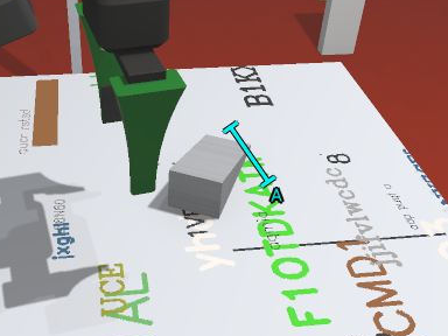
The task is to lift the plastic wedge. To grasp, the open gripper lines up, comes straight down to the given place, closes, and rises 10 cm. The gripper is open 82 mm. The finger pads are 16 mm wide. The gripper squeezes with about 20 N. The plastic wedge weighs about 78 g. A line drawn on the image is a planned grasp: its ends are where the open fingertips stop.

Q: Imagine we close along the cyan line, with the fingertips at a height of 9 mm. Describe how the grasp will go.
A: It slips out of the fingers as they lift.
